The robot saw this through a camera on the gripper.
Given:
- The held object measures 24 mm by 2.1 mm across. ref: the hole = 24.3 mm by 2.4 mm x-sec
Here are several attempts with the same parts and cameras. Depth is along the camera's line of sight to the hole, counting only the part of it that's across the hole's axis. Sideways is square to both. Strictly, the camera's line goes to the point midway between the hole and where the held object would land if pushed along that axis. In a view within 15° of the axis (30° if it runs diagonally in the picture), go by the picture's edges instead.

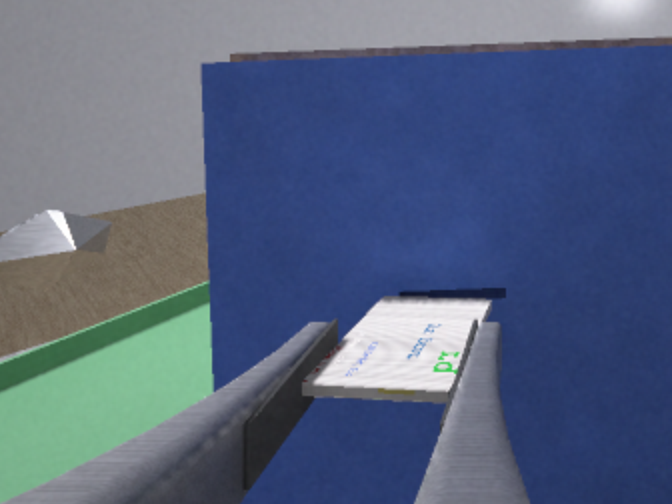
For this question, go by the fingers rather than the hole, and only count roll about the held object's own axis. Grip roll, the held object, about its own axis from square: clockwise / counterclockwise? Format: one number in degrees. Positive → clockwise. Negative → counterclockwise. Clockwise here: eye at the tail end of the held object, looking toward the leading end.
0

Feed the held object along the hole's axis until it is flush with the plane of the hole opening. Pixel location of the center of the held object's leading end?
(441, 294)

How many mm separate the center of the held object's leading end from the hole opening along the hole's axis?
3.5 mm

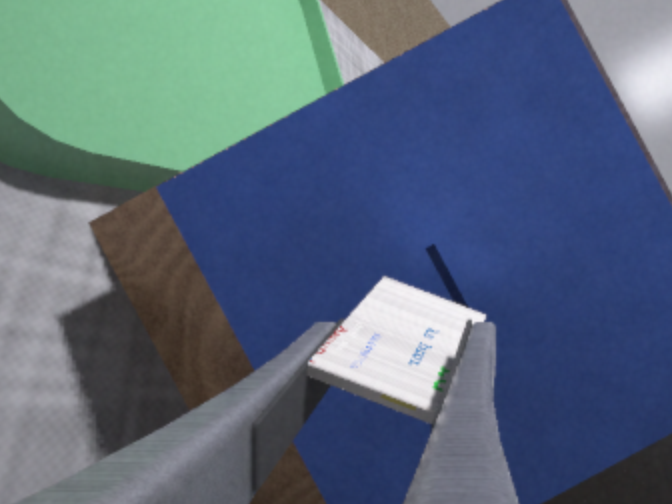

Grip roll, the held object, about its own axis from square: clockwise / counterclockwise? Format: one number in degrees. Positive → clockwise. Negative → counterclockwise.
20

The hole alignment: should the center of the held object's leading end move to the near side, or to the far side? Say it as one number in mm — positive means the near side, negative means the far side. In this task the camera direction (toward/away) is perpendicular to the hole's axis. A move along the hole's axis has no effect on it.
-0.4

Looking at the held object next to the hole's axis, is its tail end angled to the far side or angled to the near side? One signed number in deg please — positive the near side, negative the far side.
-1

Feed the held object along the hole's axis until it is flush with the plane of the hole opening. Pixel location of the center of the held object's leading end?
(441, 283)

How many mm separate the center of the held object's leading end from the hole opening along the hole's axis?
8.0 mm

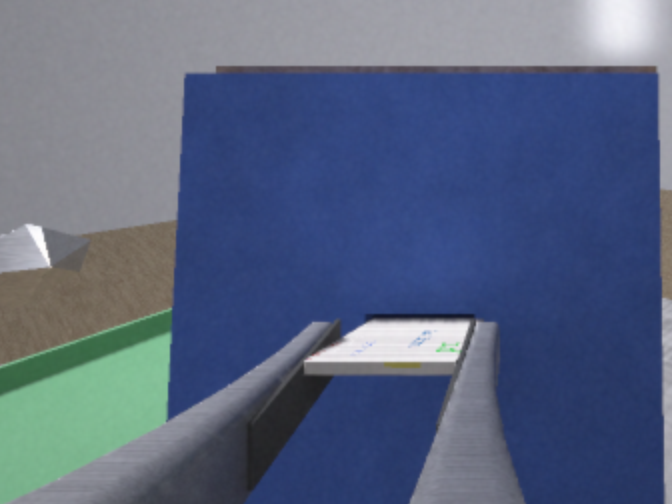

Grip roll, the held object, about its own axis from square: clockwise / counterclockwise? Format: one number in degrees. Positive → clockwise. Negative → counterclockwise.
0

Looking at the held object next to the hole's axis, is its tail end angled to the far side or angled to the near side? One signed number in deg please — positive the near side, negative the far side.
11

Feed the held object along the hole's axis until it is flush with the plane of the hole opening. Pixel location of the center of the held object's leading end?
(431, 320)

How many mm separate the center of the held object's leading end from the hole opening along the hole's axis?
1.8 mm

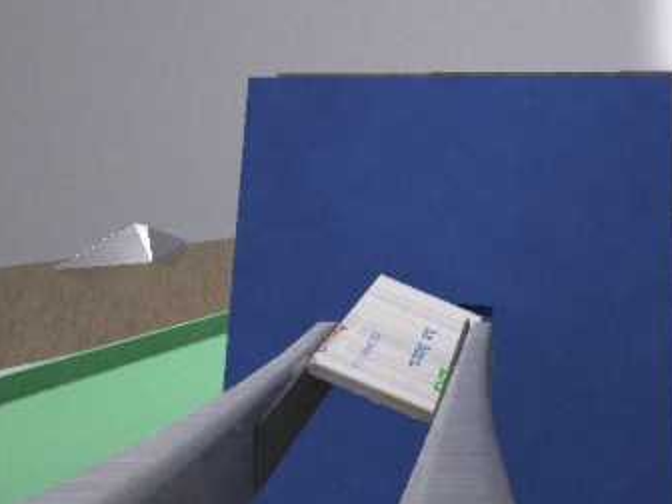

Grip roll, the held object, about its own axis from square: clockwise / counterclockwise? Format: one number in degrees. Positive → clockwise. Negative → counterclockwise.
23

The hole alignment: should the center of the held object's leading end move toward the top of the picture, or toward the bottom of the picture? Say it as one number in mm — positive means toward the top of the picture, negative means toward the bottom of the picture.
-4.7

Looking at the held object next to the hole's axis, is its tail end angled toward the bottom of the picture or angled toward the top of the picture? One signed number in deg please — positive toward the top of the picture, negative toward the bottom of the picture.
-7

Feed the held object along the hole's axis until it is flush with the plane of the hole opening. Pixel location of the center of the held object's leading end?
(443, 287)

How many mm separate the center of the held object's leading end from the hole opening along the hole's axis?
8.3 mm

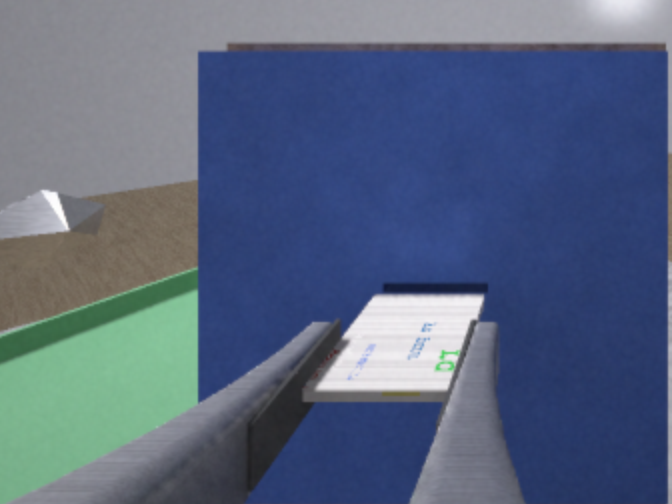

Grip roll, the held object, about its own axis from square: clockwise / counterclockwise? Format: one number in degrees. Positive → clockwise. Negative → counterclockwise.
0

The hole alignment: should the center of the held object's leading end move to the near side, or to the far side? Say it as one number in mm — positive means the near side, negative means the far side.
0.0

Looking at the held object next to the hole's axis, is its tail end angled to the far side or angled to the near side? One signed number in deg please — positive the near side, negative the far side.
0

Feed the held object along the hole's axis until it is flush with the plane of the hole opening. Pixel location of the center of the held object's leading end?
(435, 288)

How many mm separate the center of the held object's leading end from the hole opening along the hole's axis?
5.6 mm

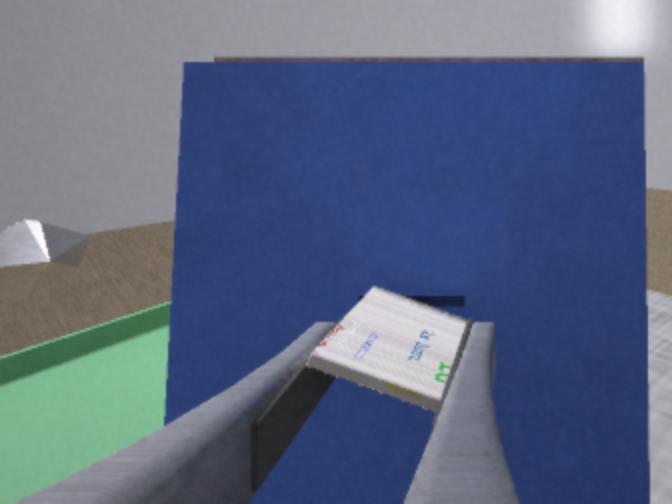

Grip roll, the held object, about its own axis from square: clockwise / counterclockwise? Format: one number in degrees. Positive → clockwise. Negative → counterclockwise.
20

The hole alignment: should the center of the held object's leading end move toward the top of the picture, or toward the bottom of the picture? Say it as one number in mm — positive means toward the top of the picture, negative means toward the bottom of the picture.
-0.1

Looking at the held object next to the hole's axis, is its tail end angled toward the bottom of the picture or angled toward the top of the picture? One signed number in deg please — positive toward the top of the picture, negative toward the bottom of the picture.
2

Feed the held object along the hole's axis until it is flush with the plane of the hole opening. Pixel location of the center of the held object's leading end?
(429, 300)

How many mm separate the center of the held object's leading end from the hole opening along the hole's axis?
4.4 mm
